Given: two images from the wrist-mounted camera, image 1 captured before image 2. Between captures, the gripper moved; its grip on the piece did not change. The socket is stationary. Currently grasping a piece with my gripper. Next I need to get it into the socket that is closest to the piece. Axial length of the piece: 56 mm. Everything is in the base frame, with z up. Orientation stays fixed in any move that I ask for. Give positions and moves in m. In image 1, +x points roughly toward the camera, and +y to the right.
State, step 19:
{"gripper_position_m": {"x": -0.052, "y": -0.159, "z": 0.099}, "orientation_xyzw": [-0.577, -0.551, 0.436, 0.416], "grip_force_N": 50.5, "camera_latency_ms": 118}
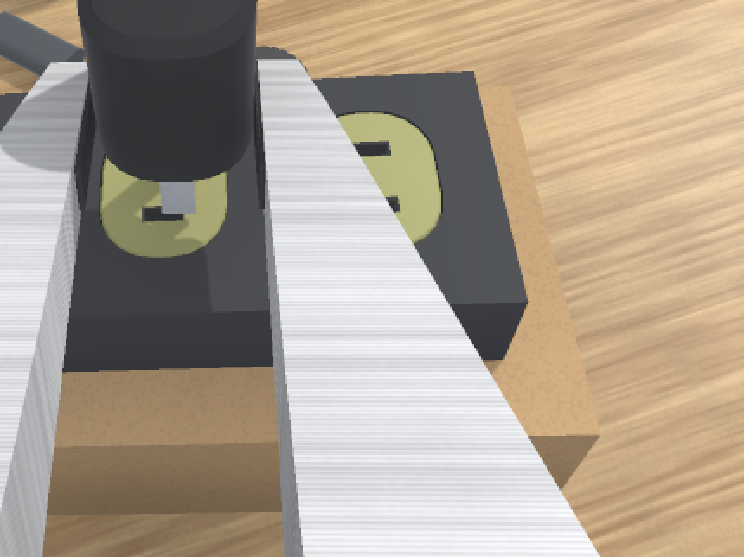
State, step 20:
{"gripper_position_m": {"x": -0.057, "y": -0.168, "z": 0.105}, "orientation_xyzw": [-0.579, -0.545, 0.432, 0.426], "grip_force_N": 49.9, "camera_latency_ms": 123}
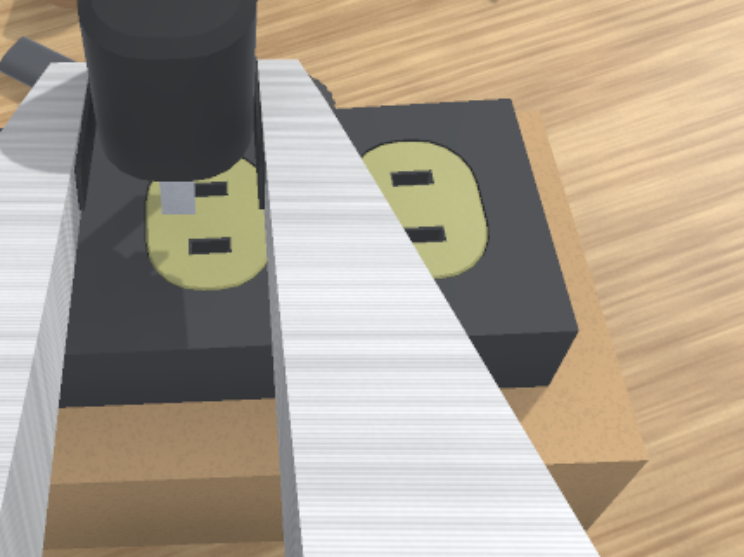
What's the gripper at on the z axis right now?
0.105
